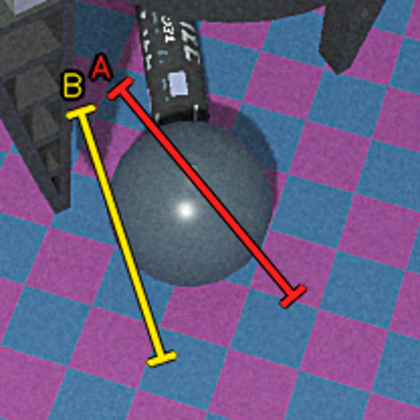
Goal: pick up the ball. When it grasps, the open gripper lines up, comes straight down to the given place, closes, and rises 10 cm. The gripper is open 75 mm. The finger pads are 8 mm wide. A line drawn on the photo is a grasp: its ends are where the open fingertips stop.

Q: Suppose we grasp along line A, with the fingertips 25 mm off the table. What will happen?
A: It's held firmly, and lifts cleanly.
